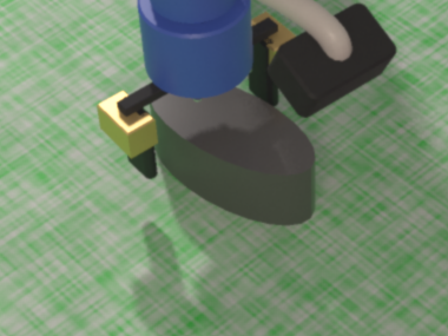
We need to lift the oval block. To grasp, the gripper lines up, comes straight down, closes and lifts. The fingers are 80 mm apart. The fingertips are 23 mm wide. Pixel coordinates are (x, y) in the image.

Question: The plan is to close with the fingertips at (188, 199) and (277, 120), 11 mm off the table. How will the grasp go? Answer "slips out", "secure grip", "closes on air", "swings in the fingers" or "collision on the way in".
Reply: secure grip
